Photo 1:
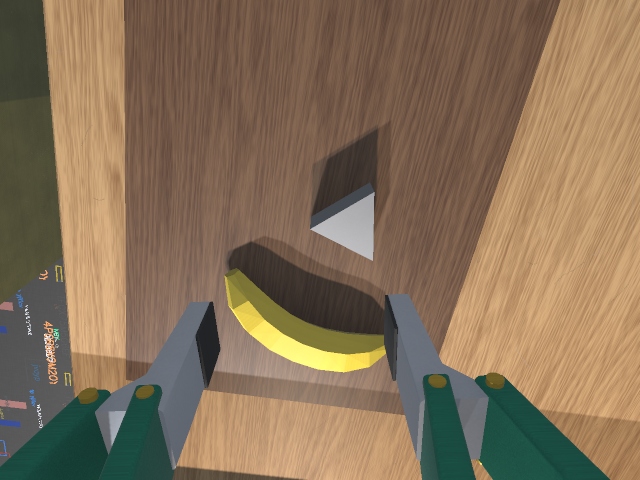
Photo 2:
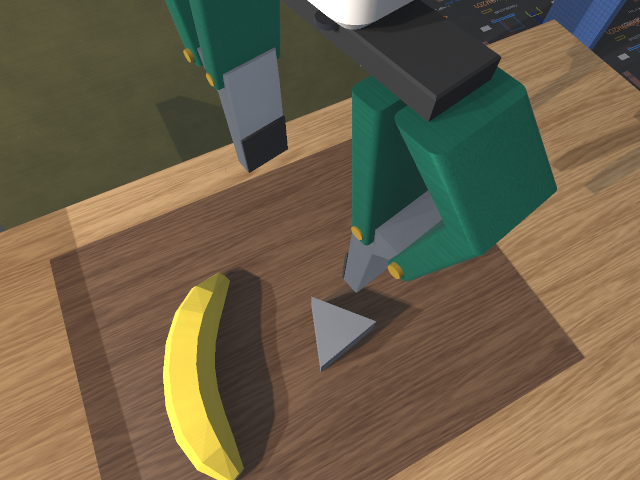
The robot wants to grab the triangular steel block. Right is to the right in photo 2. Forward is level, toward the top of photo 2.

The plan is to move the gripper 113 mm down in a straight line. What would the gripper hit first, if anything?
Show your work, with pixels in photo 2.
Path of the gripper's tip: (312, 208) to (313, 294)
Height above the table: 129 mm to 16 mm
After 107 mm, a finger hits the triangular steel block at (358, 318).
Answer: The triangular steel block
